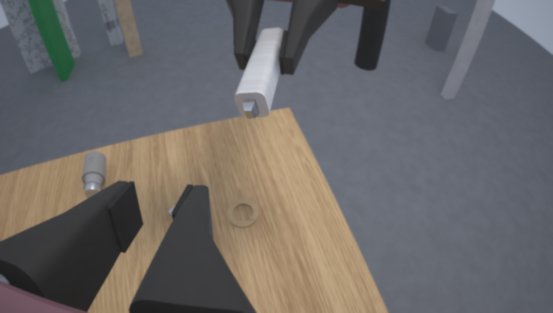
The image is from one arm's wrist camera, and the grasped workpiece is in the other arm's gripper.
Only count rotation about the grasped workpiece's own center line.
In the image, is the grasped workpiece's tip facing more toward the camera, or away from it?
Toward
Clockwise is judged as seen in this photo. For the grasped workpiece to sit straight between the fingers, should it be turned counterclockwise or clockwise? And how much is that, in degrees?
Clockwise, 12°
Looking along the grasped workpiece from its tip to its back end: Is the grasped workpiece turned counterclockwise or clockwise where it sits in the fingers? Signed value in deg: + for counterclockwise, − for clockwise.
+12
